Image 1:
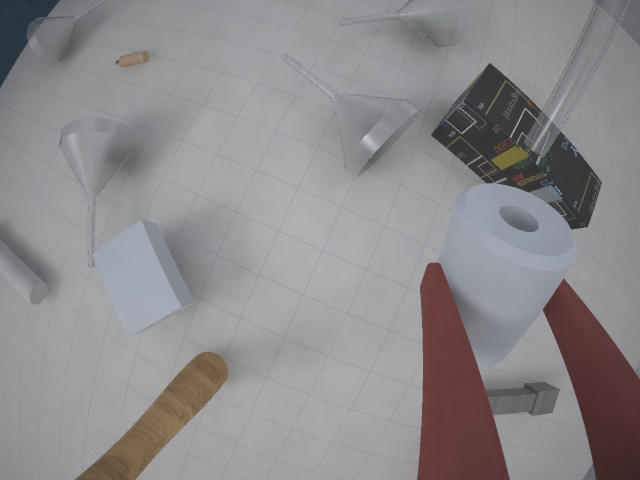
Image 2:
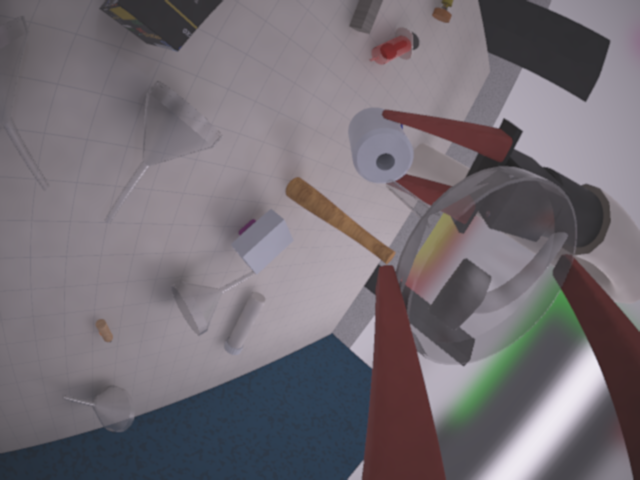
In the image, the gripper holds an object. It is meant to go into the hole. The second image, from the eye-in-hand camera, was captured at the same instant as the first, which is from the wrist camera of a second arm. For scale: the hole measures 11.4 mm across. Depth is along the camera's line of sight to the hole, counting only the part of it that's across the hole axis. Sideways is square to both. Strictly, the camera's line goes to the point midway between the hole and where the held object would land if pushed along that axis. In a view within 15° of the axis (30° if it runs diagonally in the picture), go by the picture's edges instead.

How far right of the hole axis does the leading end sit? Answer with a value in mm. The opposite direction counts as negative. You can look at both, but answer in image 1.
-2.2

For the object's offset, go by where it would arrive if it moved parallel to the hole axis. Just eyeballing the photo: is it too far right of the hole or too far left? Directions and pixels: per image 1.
It's too far left.

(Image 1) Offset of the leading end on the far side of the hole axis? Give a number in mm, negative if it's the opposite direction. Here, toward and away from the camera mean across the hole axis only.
-3.5

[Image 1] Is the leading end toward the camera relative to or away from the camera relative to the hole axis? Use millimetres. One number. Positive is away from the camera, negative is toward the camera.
-3.5

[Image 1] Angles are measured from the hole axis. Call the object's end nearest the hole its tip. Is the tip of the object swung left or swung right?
It's swung left.

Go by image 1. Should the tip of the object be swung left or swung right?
It should be swung right.

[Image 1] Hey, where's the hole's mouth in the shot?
[519, 218]

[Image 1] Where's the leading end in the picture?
[533, 149]

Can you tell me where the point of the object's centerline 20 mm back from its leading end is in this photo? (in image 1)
[578, 73]

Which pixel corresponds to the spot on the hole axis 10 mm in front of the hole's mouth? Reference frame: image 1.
[532, 183]

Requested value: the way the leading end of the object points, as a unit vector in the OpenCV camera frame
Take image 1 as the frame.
[-0.28, 0.68, 0.68]

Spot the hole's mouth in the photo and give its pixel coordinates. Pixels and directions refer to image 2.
[385, 162]

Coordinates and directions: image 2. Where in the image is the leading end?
[390, 184]

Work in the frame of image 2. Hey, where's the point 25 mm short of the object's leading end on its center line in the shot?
[408, 199]

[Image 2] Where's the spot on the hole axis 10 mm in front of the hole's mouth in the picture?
[388, 169]

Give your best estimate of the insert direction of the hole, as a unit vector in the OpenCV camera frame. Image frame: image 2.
[0.02, -0.65, 0.76]

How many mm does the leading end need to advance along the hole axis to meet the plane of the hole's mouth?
18.7 mm

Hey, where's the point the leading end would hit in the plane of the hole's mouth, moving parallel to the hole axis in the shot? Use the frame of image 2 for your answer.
[384, 168]

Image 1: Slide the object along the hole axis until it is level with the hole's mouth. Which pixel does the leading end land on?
[508, 220]

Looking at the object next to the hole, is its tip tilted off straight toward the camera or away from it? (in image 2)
Its tip is tilted off away from the camera.
